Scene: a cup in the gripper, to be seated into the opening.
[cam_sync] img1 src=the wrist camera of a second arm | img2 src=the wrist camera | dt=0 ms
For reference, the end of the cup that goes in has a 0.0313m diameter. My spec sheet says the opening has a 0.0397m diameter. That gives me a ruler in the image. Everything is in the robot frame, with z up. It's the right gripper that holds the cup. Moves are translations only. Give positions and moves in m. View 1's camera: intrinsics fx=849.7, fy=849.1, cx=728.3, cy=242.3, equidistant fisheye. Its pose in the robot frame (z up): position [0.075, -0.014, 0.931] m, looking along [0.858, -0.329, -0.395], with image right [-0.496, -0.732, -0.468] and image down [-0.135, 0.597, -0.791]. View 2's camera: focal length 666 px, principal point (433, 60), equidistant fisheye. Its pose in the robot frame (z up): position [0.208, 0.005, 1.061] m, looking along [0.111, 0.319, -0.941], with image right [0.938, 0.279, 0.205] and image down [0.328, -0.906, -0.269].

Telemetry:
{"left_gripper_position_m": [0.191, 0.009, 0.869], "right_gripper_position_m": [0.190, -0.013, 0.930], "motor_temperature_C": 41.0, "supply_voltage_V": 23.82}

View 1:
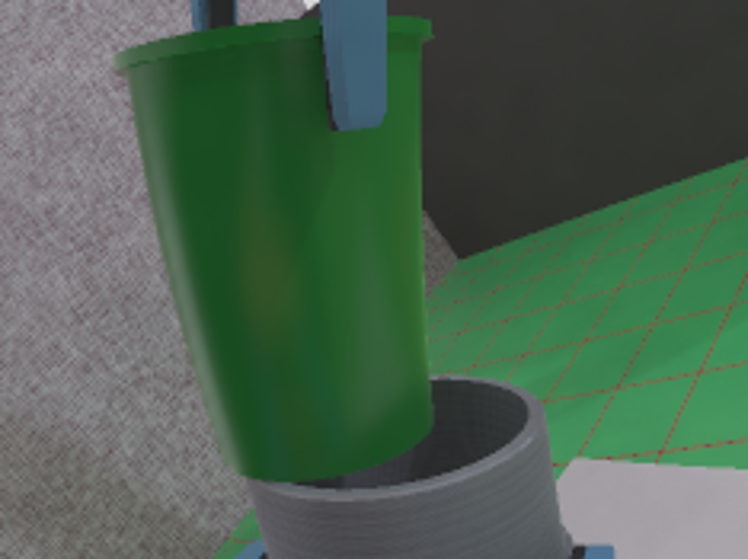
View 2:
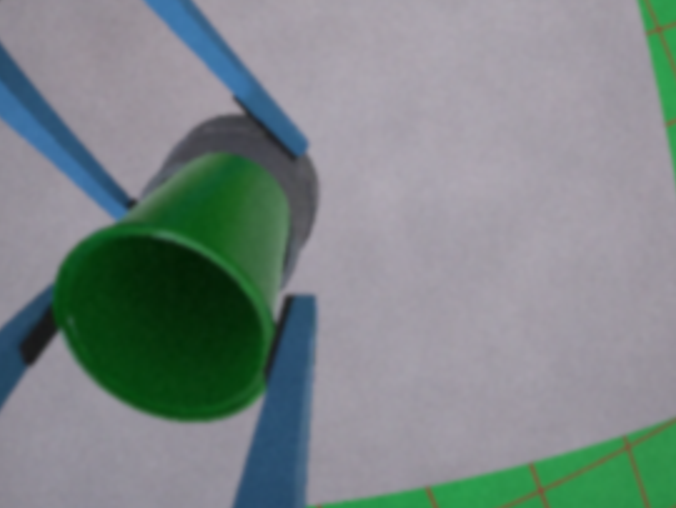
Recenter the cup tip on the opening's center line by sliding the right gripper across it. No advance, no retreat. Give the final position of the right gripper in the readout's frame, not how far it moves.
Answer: [0.188, -0.021, 0.926]
